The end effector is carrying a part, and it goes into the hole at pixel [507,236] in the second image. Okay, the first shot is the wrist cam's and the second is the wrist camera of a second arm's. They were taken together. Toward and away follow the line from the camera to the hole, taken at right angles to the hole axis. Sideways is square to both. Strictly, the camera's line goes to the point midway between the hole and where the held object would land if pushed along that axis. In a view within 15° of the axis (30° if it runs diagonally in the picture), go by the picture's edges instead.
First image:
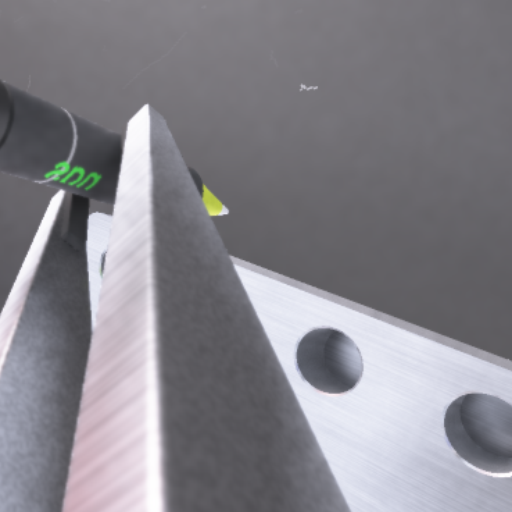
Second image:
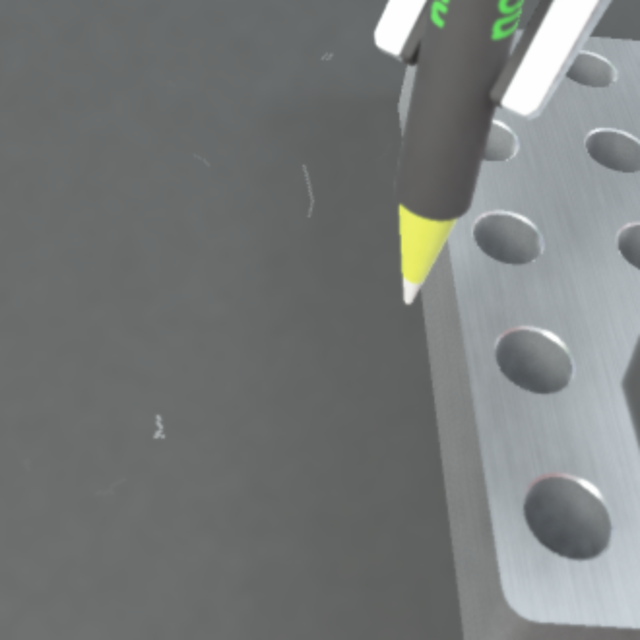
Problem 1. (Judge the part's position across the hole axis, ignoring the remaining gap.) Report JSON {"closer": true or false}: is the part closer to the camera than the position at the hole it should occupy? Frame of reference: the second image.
{"closer": true}
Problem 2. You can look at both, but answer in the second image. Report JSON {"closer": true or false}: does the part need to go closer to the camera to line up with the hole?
{"closer": false}
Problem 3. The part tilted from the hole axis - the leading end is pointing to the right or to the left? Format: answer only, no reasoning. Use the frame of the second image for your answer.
Right
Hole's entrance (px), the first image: (327, 360)
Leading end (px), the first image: (226, 211)
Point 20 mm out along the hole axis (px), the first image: (298, 364)
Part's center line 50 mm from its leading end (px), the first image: (125, 173)
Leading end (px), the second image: (408, 300)
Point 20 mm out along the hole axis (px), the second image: (530, 171)
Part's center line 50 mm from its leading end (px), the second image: (454, 95)
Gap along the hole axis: 11.9 mm
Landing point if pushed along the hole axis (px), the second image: (397, 340)
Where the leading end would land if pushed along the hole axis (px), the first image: (244, 217)
